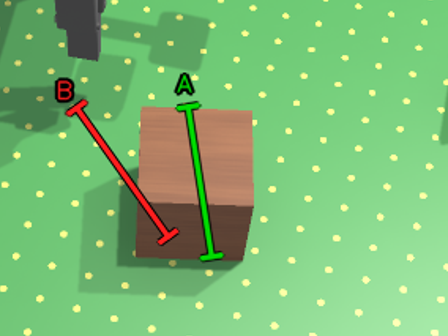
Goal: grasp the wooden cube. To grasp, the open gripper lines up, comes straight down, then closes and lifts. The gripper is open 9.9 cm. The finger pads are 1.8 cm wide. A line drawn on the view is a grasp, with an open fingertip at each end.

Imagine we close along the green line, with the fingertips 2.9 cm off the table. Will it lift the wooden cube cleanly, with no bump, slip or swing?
Yes
